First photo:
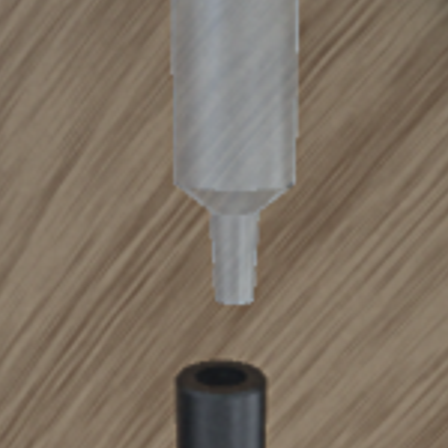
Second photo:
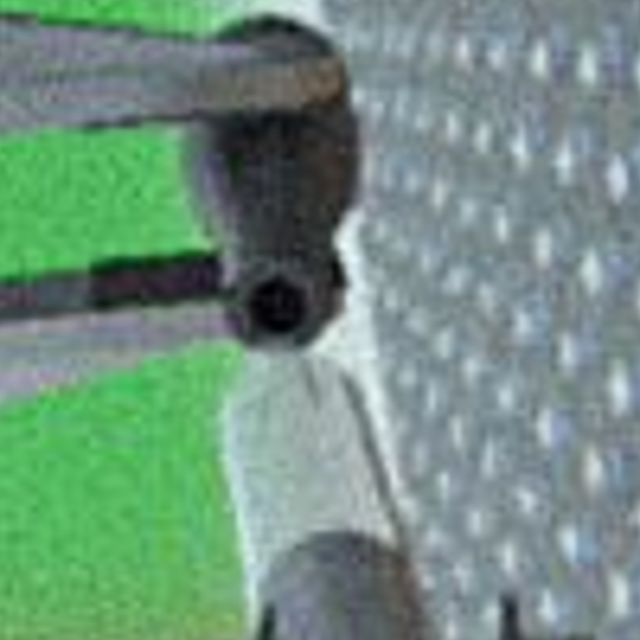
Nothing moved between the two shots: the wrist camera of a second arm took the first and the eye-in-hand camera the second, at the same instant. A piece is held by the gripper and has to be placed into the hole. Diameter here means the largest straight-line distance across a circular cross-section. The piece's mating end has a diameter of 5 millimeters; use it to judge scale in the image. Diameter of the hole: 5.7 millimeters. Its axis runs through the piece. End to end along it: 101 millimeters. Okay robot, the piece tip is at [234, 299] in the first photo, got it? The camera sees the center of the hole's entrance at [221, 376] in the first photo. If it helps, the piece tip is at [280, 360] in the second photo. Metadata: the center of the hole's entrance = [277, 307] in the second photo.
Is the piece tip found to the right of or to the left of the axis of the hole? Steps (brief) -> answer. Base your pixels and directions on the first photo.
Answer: Tip at [234, 299], hole at [221, 376]
Gap along the axis ≈ 8.9 mm
Pushed straight in, it lands at [233, 376]
Its miss has a component of 12.8 px to the right
Scale that way ≈ 9.27 px/mm
Offset = 12.8 / 9.27 = 1.4 mm
So: right
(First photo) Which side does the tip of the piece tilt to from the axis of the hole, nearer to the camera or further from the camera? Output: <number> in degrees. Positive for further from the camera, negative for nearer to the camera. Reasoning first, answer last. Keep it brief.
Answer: If it were straight, the piece would be seen about 71° from end-on
It's seen about 75° from end-on
Its tail end leans 75 - 71 = 4° further from the camera, so its tip points nearer to the camera
So: -4
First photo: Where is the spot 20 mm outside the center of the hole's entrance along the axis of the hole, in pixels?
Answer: [221, 197]
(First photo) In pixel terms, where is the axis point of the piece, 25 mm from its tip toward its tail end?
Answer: [235, 60]
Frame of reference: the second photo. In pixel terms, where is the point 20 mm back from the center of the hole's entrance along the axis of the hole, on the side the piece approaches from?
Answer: [282, 398]
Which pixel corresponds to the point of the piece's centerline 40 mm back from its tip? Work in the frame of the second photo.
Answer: [333, 583]
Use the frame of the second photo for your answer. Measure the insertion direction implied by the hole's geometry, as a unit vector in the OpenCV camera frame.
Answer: [-0.09, -0.57, 0.82]
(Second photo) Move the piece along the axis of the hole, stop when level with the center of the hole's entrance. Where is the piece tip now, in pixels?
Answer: [278, 321]
